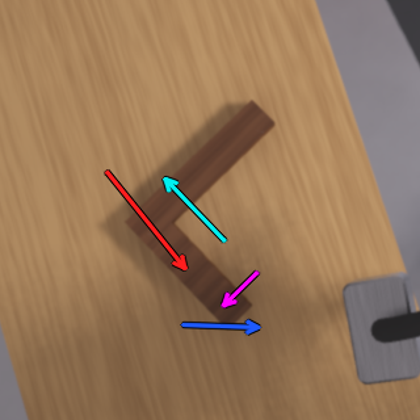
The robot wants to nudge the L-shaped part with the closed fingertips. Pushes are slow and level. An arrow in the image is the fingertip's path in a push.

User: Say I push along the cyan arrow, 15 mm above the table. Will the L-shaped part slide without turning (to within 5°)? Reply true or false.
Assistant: true
